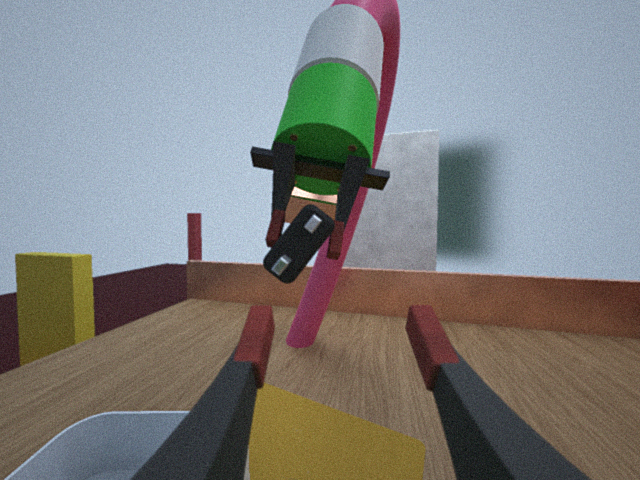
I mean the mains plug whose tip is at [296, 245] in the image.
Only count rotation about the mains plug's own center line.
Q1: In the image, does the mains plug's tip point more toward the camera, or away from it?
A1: toward
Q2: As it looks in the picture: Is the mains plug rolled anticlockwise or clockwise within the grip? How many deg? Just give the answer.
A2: clockwise, 27°
